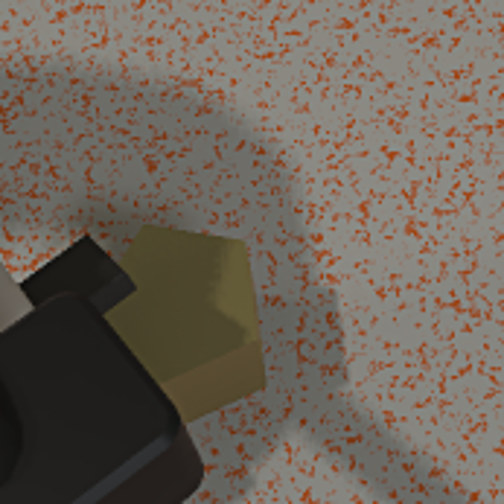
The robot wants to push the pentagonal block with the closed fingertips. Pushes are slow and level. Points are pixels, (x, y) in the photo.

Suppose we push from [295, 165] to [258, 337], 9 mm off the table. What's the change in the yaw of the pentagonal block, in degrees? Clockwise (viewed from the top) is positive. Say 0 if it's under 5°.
31
